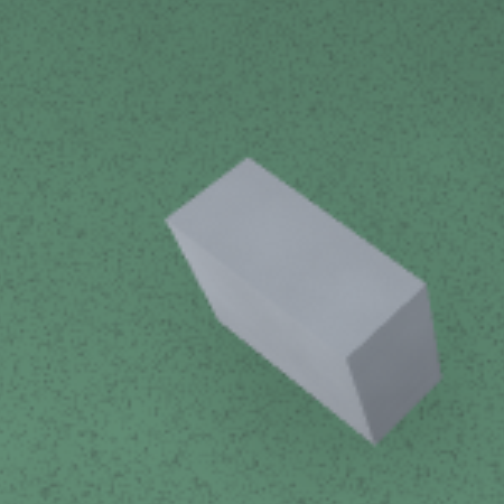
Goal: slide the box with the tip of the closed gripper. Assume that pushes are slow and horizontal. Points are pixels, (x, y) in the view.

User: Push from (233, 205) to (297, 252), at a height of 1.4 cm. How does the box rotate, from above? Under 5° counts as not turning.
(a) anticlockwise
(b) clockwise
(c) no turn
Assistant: b
